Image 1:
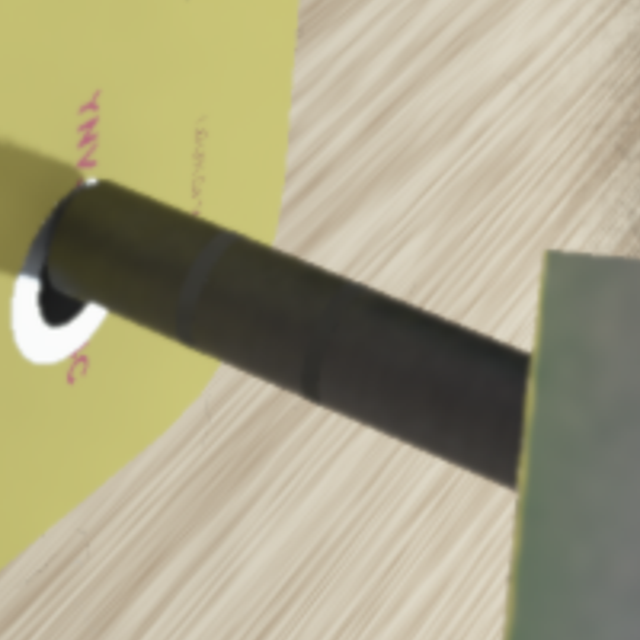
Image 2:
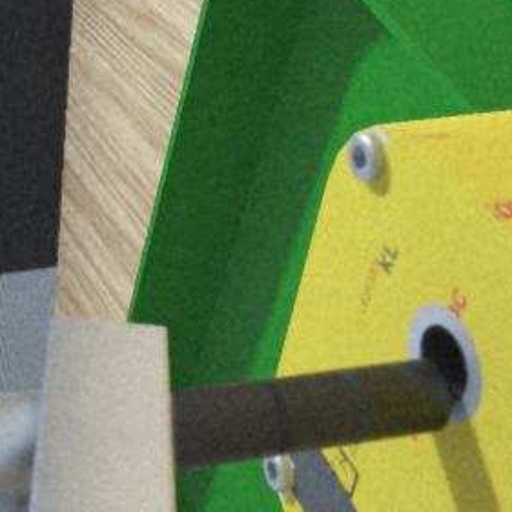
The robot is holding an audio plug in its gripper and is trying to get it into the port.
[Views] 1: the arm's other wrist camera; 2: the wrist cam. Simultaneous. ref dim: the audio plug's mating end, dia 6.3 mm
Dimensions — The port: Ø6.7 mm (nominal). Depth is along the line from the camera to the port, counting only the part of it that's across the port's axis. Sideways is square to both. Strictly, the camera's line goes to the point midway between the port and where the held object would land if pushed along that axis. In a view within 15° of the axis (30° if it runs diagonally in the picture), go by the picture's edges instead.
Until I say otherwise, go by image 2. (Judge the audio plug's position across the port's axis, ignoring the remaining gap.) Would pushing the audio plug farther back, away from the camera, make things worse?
Yes
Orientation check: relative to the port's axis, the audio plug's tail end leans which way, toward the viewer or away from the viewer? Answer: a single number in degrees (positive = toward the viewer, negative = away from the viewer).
2
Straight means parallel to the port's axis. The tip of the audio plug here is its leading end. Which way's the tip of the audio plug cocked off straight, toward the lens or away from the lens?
Away
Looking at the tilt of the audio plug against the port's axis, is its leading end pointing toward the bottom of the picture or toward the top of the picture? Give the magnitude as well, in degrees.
Down, 2°
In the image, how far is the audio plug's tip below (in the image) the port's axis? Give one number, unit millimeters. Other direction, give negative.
2
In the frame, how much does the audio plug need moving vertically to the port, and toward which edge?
2 mm, toward the top edge
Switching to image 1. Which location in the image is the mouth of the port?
[74, 269]
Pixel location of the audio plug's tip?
[71, 229]
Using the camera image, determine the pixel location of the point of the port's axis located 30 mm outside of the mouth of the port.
[573, 466]
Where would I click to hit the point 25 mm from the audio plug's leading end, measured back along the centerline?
[483, 405]
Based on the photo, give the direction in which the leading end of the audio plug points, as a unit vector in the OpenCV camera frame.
[-0.88, -0.27, 0.40]
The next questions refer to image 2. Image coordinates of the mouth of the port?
[443, 362]
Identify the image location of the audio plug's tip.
[437, 393]
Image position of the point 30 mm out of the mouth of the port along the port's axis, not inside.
[125, 418]
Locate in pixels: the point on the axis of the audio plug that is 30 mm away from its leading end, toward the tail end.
[122, 438]
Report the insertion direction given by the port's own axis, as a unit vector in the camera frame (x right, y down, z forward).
[0.96, -0.09, 0.27]
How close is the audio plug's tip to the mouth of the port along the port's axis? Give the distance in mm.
0 mm
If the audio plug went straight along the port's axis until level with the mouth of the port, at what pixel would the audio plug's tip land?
[439, 393]
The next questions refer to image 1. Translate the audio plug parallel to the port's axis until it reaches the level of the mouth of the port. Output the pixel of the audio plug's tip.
[67, 227]
